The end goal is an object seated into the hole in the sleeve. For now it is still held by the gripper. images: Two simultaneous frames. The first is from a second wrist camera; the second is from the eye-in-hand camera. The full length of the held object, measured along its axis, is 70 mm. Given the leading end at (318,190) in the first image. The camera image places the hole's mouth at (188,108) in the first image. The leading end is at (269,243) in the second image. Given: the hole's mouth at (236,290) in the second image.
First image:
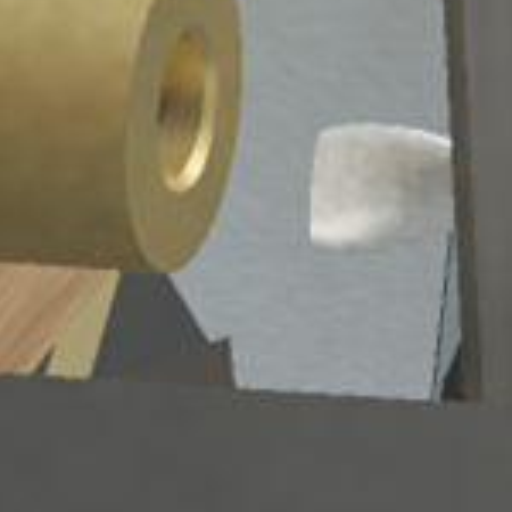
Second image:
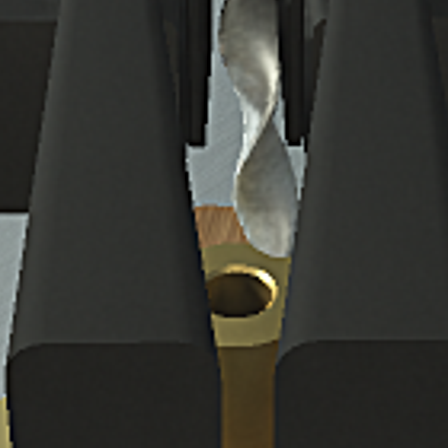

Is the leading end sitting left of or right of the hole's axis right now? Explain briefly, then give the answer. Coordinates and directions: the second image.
Leading end at (269,243), hole at (236,290)
Gap along the axis ≈ 7.7 mm
Pushed straight in, it lands at (269,300)
Its miss has a component of 32.8 px right
Scale that way ≈ 8.55 px/mm
Offset = 32.8 / 8.55 = 3.8 mm
Answer: right
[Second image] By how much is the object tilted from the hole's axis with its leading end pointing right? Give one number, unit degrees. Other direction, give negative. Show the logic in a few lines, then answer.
Leading end at (269,243)
20 mm back along its center line: (255,79)
If it were straight, that would be at (269,86)
The difference has a component of 13.5 px left
At about 9.21 px/mm, that's 13.5 / 9.21 = 1.5 mm
Its rear end leans asin(1.5 / 20) = 4° that way, so its leading end points right
Answer: 4
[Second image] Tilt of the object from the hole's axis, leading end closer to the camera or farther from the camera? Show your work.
Leading end at (269,243)
20 mm back along its center line: (255,79)
If it were straight, that would be at (269,86)
The difference has a component of 7.9 px farther from the camera
At about 4.13 px/mm, that's 7.9 / 4.13 = 1.9 mm
Its rear end leans asin(1.9 / 20) = 5° that way, so its leading end points closer to the camera
Answer: closer
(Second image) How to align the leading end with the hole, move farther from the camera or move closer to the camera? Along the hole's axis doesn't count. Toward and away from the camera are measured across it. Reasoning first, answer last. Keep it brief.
The second image: leading end at (269,243), hole at (236,290)
The first image: leading end at (318,190), hole at (188,108)
Let g be the gap along the axis, d the offset away from the second image's camera, and s the offset to the right in the second image
s ≈ 3.8 mm
In the second image it looks 5.0 mm out along the axis: 0.79 g + 0.61 d - 0.01 s = 5.0
In the first image it looks 4.2 mm across the axis (down is positive): -0.54 d + 0.84 s = 4.2
Solving: g = 7.8 mm, d = -1.9 mm
Answer: farther
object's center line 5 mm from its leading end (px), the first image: (406,186)
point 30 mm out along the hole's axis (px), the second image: (233,60)
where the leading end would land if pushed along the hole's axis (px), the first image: (183,181)
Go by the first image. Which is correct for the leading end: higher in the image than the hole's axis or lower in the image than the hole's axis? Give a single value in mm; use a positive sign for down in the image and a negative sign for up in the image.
4.2
